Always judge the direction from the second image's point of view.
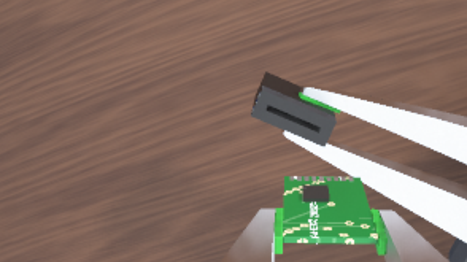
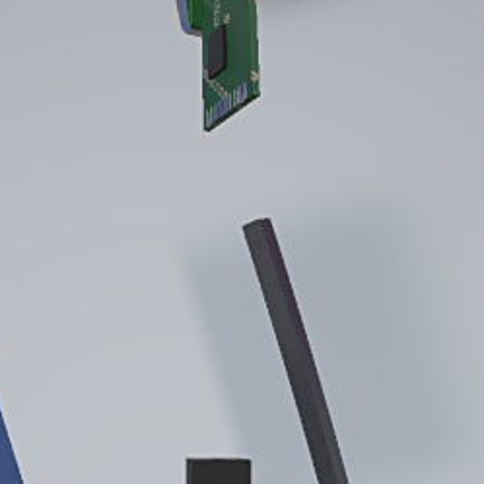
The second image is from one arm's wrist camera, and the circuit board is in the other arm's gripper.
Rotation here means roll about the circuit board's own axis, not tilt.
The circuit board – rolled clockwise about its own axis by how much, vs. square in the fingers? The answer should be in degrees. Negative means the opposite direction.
0
